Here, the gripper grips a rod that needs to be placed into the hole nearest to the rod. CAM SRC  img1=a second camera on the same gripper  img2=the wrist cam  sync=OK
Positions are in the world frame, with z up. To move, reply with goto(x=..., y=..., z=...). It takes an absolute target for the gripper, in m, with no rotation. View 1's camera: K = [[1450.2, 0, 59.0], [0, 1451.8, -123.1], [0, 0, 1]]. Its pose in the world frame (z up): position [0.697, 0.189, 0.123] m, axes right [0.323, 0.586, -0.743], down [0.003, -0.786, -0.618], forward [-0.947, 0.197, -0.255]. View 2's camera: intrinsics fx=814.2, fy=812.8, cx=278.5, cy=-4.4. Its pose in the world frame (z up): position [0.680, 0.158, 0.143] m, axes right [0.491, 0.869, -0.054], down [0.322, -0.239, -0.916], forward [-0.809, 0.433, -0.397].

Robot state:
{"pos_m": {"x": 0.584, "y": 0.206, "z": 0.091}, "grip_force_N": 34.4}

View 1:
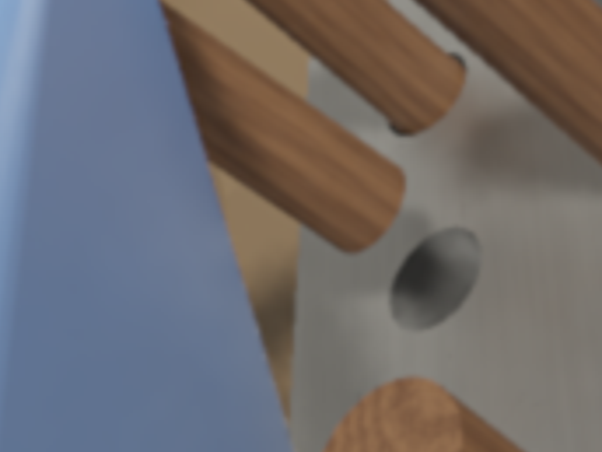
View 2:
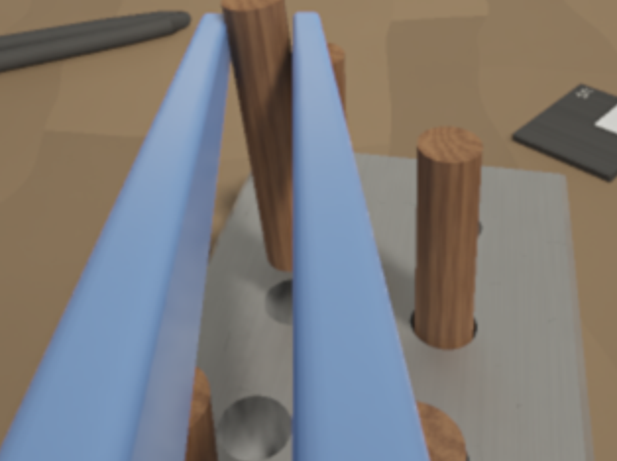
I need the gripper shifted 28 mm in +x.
goto(x=0.612, y=0.206, z=0.091)
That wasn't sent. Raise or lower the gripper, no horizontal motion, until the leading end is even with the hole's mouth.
goto(x=0.584, y=0.206, z=0.084)
